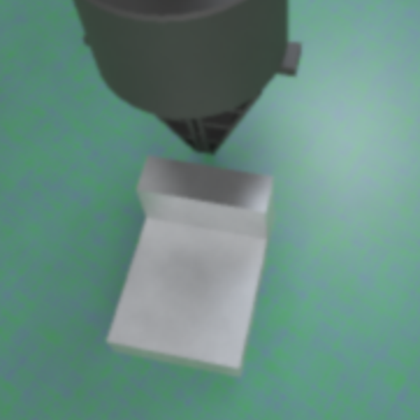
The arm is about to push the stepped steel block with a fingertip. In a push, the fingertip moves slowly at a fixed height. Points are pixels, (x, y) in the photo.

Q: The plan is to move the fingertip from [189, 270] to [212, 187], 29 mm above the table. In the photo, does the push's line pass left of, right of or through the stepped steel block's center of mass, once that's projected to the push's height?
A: Through it

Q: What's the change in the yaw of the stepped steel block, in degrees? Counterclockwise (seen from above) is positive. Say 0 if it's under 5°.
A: 0
